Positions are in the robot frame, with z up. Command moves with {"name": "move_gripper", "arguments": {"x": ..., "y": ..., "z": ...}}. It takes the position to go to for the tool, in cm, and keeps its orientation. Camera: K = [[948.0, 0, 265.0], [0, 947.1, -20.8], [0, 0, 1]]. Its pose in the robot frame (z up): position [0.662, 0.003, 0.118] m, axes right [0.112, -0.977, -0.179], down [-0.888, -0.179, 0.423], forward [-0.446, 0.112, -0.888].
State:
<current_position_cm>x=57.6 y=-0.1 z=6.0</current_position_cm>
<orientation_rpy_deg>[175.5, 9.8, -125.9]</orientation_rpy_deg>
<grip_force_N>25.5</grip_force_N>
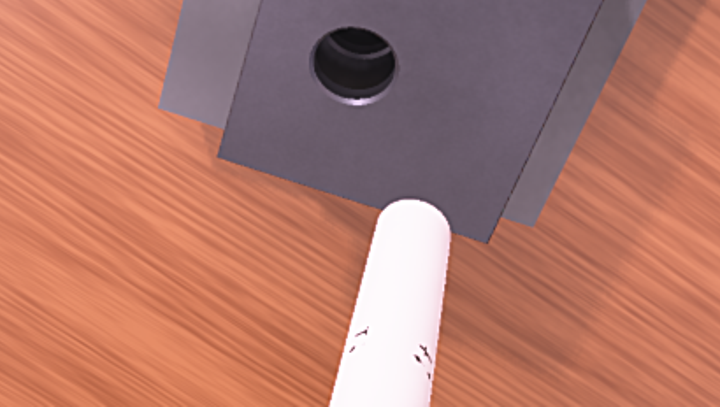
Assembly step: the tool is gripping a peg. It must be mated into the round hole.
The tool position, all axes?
x=57.6 y=-0.1 z=6.0
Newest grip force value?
25.5 N
